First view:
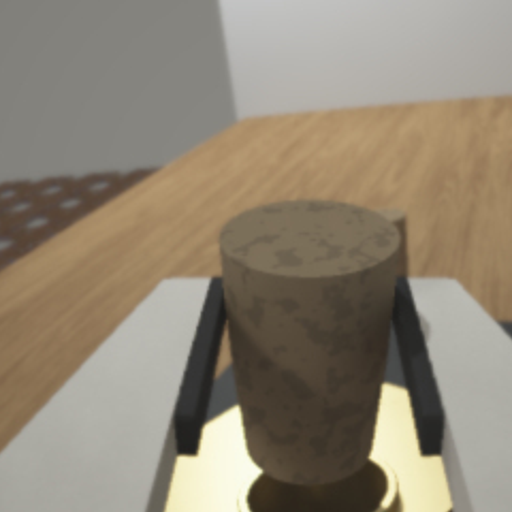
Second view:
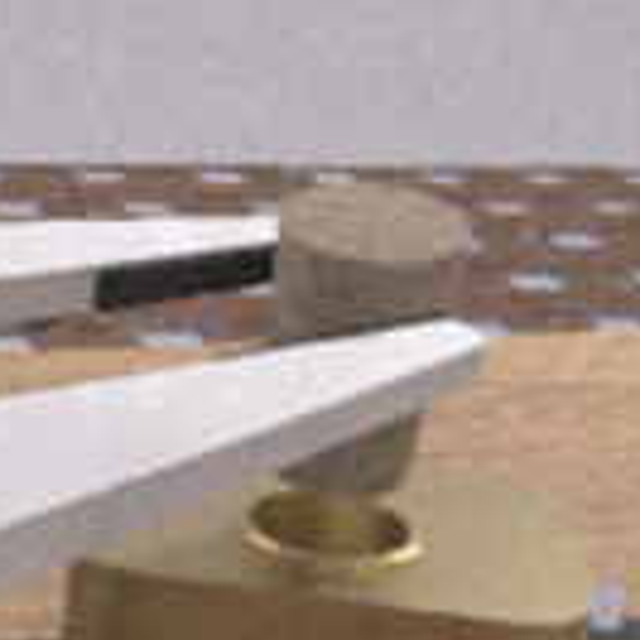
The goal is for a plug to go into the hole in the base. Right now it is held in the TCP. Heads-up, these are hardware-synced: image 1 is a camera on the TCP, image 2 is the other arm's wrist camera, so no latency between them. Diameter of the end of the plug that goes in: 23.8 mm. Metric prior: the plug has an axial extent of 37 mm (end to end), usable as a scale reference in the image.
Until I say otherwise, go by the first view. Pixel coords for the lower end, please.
(309,441)

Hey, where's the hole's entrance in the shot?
(317,489)

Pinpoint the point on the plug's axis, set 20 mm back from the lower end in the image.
(309,338)

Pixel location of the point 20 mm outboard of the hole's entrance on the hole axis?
(300,387)

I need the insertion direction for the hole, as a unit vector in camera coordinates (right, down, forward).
[0.13, 0.95, 0.29]

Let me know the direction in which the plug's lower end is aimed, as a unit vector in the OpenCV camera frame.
[0.00, 0.91, 0.41]

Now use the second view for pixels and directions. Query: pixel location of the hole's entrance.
(329,522)

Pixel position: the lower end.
(338,460)

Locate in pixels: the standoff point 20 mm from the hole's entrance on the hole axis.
(348,394)

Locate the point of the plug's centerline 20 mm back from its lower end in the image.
(356,337)

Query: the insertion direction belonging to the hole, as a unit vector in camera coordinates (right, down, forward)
[-0.08, 0.90, 0.44]

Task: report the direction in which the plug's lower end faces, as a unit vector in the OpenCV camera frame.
[-0.05, 0.80, 0.59]

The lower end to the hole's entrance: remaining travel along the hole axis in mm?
10 mm

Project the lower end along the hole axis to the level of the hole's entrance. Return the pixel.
(329,522)

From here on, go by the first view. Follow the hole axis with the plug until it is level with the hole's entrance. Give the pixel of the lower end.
(317,489)

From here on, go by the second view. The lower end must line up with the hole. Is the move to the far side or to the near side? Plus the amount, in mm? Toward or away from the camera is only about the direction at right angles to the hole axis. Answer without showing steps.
0 mm

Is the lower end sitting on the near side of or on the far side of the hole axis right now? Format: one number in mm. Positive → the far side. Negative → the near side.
0

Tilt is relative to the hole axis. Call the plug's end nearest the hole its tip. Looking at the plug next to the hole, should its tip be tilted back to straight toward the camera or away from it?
Its tip should be tilted back toward the camera.

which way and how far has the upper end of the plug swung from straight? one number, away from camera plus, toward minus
-11°
